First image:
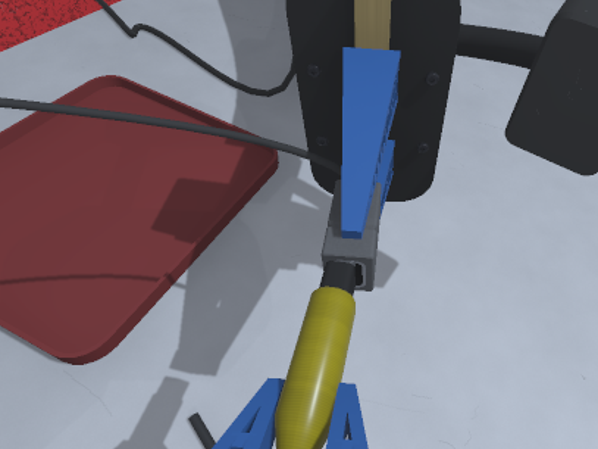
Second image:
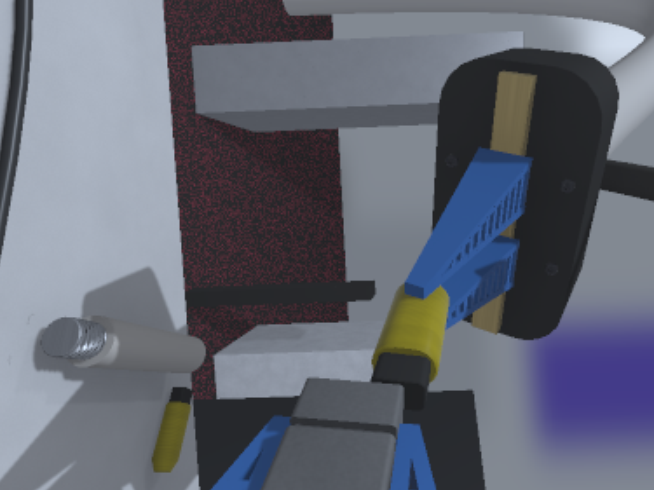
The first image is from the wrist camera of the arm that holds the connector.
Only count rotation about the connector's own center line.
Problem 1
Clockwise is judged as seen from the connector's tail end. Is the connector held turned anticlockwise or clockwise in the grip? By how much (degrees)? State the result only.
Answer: 0°
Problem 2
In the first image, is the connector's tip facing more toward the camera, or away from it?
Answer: Away
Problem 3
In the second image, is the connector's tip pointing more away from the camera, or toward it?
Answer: Toward
